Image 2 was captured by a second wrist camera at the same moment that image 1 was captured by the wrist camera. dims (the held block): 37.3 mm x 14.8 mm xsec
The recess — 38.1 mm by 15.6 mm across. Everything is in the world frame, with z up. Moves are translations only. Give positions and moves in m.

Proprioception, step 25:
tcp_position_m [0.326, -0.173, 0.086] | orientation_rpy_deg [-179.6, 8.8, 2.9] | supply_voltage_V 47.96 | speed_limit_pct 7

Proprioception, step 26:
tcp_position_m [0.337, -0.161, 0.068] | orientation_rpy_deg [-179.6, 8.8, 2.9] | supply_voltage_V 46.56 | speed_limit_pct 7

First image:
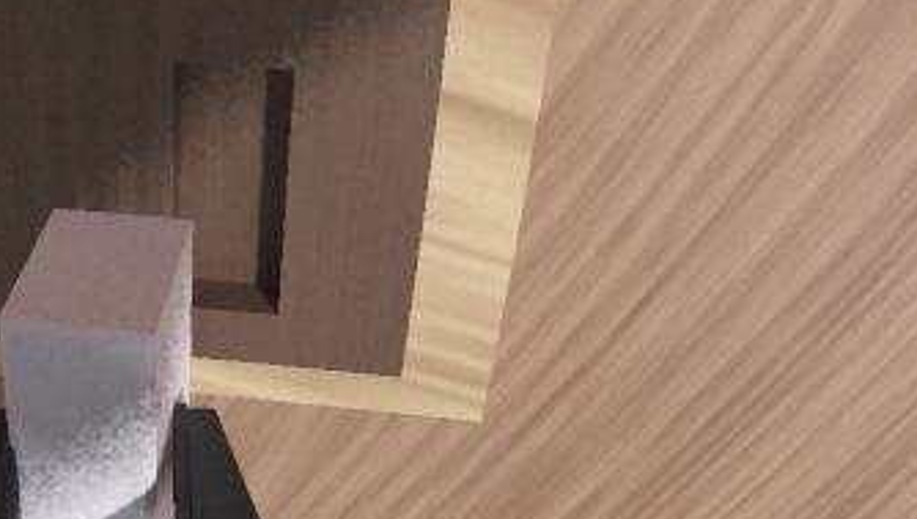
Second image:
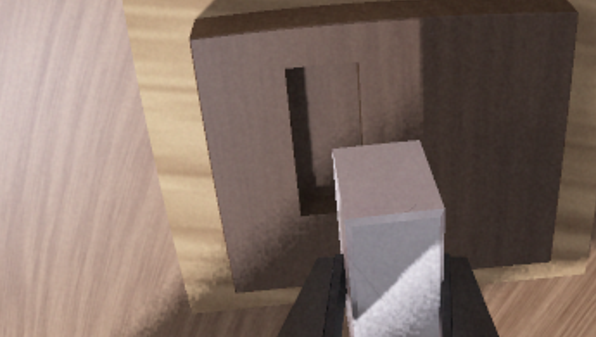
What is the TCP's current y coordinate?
-0.161 m
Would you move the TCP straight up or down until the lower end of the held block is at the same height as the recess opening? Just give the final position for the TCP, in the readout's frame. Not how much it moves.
[0.337, -0.161, 0.031]
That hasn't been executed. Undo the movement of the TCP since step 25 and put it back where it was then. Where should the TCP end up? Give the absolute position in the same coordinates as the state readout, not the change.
[0.326, -0.173, 0.086]
